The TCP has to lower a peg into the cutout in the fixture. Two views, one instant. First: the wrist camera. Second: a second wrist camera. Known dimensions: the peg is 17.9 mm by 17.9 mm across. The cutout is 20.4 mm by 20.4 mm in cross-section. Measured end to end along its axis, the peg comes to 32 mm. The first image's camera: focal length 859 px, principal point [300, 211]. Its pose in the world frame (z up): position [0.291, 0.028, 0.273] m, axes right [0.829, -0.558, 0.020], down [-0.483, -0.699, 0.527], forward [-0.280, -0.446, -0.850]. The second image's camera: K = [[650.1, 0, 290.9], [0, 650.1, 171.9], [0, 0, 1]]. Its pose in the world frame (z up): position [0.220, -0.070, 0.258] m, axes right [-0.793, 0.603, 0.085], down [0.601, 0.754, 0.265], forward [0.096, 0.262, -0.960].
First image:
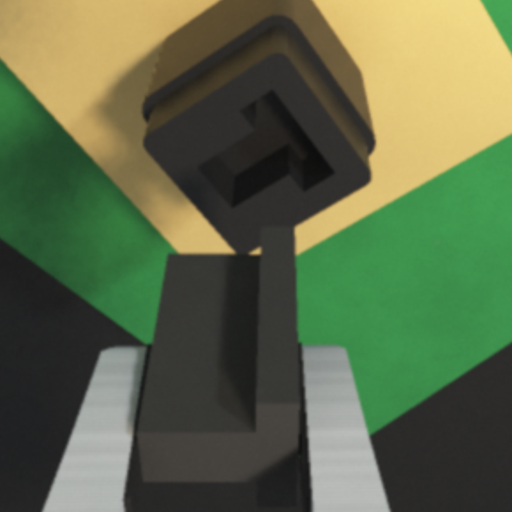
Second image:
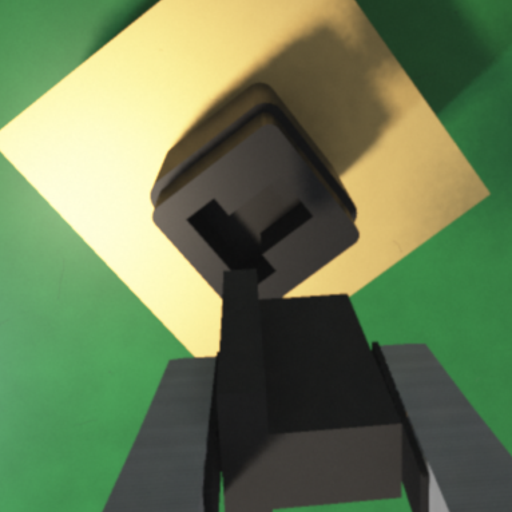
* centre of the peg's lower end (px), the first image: [231, 276]
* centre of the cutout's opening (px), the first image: [259, 160]
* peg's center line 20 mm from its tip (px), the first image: [224, 377]
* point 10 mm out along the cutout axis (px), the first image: [257, 188]
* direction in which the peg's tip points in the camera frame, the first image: [-0.02, -0.57, 0.82]
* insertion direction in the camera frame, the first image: [-0.02, -0.53, 0.85]
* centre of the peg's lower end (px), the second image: [288, 324]
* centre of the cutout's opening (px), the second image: [257, 226]
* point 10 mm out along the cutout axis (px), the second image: [259, 244]
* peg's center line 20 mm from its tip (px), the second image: [300, 399]
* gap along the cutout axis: 38 mm
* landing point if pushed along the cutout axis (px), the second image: [273, 232]
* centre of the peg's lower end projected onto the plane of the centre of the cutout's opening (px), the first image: [241, 153]

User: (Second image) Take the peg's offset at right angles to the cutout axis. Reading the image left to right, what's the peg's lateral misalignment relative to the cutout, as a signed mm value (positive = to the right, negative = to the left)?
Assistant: +3 mm

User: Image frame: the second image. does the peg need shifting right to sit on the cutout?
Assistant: no

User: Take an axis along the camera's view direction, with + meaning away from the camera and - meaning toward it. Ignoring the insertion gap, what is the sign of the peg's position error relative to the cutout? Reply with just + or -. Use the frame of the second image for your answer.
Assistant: +

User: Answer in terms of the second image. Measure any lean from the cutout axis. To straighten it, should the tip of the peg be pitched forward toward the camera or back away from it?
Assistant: The tip should be pitched forward toward the camera.

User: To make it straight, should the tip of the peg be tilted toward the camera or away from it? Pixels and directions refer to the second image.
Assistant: The tip should be tilted 3° toward the camera.

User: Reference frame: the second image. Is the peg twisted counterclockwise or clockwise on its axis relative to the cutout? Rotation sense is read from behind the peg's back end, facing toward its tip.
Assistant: clockwise

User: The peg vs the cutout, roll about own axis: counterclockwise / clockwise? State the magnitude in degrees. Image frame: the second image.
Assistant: 35 degrees clockwise
